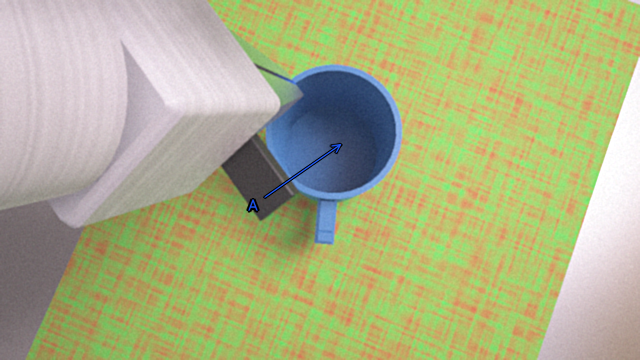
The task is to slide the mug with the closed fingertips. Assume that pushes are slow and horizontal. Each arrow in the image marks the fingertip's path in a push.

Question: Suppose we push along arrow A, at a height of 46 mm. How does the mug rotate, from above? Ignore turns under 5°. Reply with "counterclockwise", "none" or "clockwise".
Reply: none

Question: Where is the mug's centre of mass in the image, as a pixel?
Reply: (330, 153)
